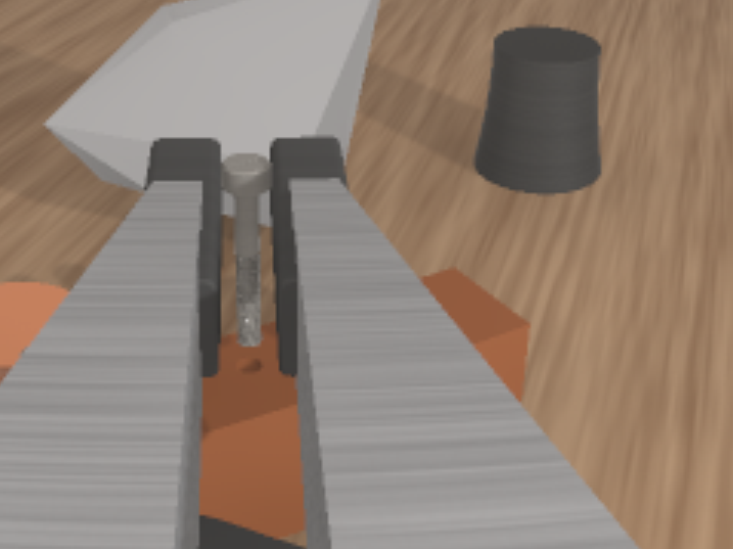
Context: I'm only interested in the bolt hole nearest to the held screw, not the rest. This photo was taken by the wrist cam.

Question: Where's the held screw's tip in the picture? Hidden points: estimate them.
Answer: (249, 341)
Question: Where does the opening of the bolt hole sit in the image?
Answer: (248, 365)
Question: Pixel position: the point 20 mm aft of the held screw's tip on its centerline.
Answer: (247, 233)
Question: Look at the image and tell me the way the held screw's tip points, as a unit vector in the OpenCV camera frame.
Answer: [0.00, 0.95, 0.30]
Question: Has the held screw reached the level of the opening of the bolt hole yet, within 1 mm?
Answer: no
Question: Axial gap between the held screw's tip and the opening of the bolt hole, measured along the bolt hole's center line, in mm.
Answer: 3.1 mm
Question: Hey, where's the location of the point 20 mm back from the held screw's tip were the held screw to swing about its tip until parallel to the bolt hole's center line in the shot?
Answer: (247, 233)
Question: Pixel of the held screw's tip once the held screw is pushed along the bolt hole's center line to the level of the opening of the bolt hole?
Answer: (249, 356)
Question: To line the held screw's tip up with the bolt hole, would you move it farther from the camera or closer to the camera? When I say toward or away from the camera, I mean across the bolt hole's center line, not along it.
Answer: closer
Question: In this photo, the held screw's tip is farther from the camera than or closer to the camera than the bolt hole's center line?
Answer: farther
